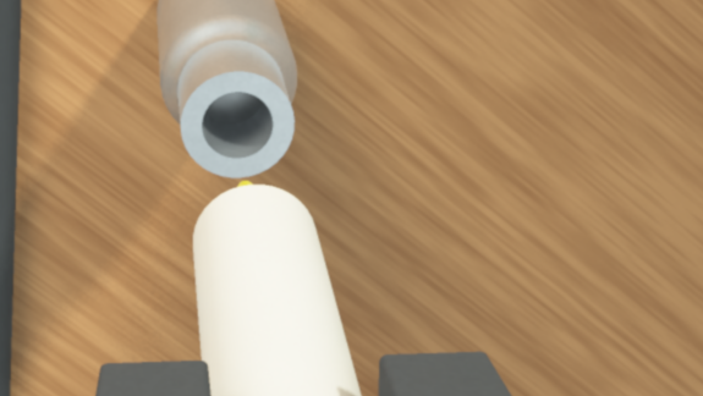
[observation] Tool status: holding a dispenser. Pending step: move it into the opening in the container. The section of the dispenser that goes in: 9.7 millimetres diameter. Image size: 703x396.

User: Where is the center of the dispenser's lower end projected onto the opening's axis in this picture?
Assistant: [255, 217]
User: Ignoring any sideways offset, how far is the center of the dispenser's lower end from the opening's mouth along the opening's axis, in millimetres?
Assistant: 34.3 mm
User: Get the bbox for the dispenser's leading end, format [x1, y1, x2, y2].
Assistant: [238, 180, 252, 194]
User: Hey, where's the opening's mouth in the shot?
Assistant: [237, 125]
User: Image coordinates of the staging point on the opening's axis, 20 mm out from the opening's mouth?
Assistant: [247, 175]
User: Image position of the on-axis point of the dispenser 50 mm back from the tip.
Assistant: [280, 392]
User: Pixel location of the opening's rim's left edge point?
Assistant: [202, 131]
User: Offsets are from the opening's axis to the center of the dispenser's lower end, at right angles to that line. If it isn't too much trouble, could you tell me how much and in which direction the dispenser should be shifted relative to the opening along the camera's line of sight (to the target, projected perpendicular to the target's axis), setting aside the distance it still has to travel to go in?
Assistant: 4.6 mm away from the camera
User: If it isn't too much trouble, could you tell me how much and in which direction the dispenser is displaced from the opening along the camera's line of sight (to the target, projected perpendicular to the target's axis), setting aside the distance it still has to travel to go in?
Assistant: 4.6 mm toward the camera
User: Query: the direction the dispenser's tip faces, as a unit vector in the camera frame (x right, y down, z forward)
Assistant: [0.00, -0.34, 0.94]
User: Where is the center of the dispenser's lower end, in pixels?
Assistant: [245, 187]
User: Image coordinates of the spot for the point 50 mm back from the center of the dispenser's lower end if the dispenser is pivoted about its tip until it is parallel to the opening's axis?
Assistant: [282, 392]
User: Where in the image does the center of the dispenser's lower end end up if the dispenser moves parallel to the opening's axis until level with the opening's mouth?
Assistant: [229, 99]
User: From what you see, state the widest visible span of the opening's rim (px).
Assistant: 71 px
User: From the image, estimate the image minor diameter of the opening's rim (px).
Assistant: 66 px
